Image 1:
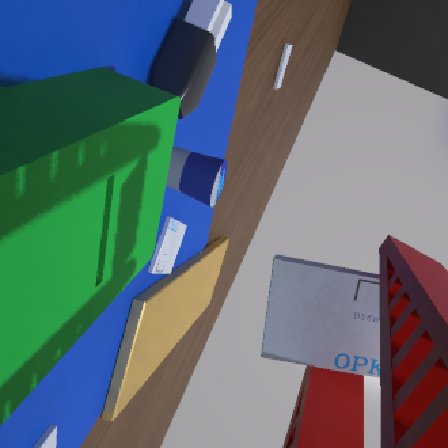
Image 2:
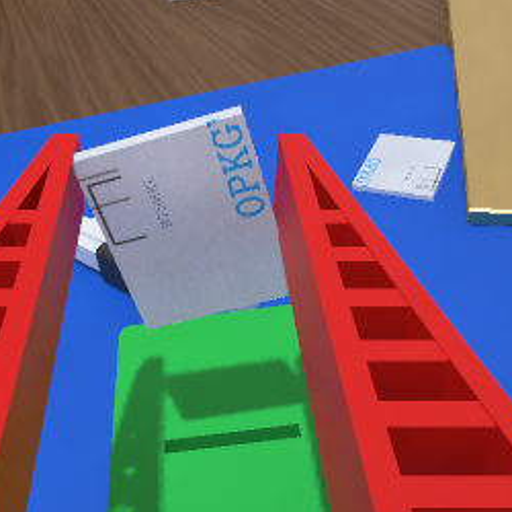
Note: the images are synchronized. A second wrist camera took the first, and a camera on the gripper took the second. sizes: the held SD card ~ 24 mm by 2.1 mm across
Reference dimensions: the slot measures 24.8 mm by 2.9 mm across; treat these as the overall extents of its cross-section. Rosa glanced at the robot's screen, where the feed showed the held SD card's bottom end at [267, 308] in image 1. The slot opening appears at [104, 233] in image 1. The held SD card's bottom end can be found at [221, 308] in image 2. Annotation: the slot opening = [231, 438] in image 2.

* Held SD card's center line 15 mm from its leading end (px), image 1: [339, 321]
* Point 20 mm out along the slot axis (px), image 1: [205, 267]
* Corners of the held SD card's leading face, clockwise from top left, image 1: [275, 254], [262, 351], [260, 357], [273, 258]
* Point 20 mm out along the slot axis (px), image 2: [217, 359]
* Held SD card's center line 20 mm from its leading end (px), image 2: [181, 205]
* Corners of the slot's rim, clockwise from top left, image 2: [164, 440], [298, 423], [301, 436], [164, 453]
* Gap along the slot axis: 34.5 mm
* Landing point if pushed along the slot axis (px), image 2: [246, 455]
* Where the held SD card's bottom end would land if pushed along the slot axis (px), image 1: [93, 252]
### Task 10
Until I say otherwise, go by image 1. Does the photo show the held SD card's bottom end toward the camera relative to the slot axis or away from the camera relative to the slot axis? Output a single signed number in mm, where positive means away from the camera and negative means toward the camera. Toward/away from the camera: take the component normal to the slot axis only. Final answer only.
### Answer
-2.0
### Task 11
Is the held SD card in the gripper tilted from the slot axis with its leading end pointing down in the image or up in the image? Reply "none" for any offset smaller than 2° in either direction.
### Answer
Down
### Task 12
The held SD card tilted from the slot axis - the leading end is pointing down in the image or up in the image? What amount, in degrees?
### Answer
8° down
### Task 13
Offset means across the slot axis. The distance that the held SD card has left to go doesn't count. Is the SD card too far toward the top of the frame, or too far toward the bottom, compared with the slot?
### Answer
Too far toward the bottom
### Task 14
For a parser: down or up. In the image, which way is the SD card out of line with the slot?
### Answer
down
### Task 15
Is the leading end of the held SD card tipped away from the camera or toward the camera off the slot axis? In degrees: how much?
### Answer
5° away
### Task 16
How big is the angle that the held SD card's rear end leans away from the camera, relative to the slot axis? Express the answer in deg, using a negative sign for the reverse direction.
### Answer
-5
